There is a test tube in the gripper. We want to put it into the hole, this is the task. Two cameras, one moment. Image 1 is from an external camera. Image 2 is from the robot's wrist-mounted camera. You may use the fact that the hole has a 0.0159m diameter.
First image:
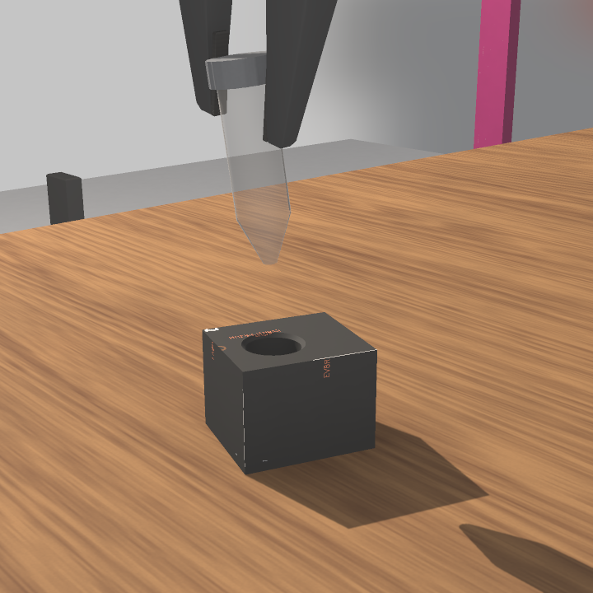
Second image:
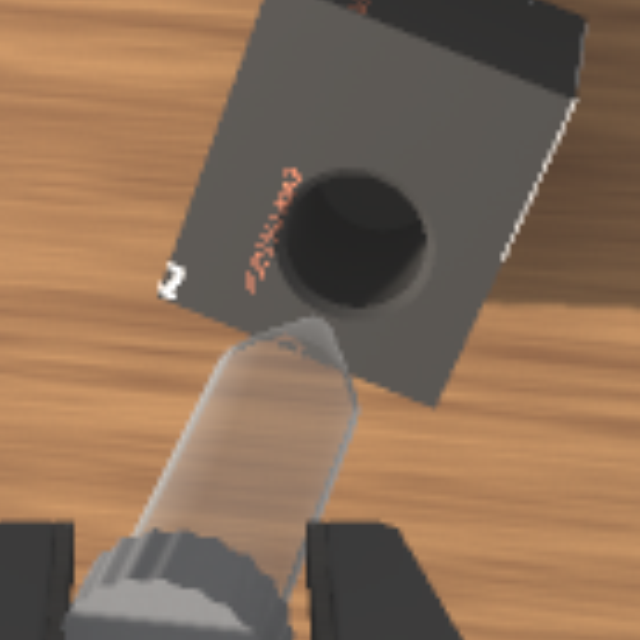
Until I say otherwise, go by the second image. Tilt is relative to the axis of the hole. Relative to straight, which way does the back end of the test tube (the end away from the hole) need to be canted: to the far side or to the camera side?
Camera side
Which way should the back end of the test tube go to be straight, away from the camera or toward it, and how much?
Toward the camera, 7 degrees.
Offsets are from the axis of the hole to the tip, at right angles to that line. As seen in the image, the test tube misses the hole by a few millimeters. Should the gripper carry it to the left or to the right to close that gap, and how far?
To the right, 1 mm
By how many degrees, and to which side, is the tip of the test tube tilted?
2° to the right
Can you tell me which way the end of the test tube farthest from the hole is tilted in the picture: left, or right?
Left
